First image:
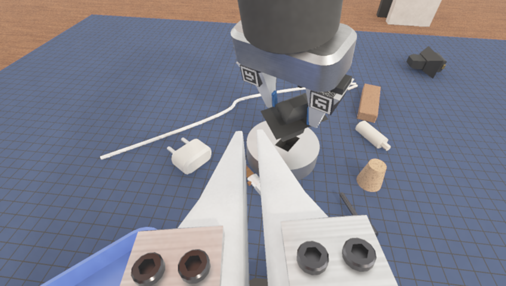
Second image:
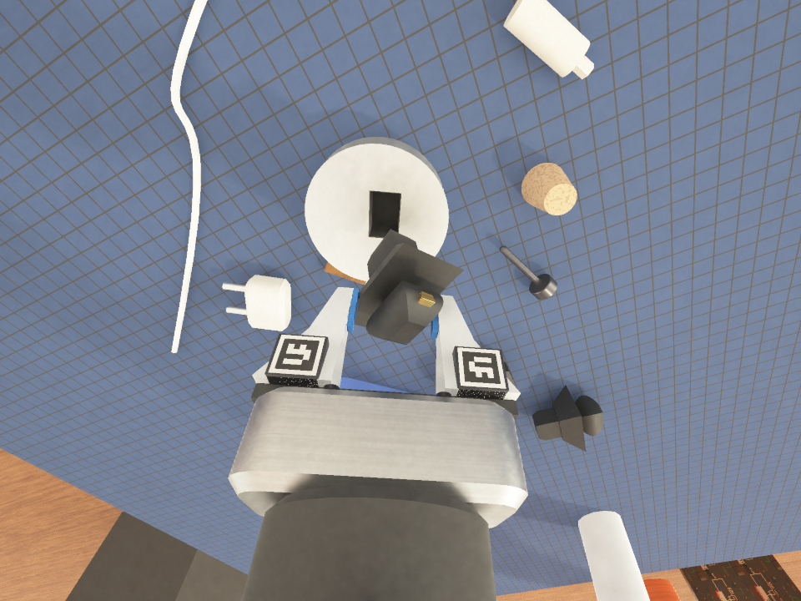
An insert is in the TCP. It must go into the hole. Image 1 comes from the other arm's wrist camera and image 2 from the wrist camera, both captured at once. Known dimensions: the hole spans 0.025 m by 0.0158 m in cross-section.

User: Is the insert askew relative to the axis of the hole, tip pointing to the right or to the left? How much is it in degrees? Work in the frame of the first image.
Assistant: left, 3.7 degrees
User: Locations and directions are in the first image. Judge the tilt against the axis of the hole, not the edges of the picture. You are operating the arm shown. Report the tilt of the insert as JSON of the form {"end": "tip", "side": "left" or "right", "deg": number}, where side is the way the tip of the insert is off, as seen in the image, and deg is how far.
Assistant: {"end": "tip", "side": "left", "deg": 3.7}
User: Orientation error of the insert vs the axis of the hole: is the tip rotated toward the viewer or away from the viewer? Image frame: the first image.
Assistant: away
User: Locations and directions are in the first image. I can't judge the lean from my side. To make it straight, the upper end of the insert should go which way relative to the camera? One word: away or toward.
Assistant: away
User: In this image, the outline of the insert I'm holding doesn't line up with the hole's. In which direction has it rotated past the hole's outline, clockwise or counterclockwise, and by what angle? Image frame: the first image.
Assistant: Clockwise, 29.2°.
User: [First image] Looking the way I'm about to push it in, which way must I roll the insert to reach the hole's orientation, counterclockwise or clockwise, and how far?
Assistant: Counterclockwise, 29.2°.
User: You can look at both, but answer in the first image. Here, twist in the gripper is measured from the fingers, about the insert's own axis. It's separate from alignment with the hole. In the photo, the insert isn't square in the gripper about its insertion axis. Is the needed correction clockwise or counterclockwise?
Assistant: Counterclockwise
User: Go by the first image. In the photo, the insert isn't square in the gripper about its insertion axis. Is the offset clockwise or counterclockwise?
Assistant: Clockwise
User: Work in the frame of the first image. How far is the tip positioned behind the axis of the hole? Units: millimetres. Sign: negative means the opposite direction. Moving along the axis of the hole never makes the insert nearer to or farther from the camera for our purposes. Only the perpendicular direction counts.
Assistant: -9.2
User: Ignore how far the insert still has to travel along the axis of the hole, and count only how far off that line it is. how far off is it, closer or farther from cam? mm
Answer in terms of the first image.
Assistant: closer, 9.2 mm
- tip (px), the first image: (288, 133)
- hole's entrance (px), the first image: (287, 141)
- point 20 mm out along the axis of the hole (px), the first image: (289, 127)
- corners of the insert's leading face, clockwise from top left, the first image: (278, 132), (294, 126), (299, 135), (283, 141)
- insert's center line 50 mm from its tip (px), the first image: (297, 104)
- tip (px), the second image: (389, 246)
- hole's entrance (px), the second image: (384, 215)
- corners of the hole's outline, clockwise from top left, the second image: (370, 191), (400, 194), (397, 238), (369, 236)
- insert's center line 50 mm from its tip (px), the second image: (406, 324)
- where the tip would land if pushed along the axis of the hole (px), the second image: (391, 231)
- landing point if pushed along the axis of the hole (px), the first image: (286, 147)
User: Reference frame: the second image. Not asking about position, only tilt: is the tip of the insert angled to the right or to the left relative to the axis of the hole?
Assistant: left
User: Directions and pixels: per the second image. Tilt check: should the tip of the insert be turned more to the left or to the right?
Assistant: right
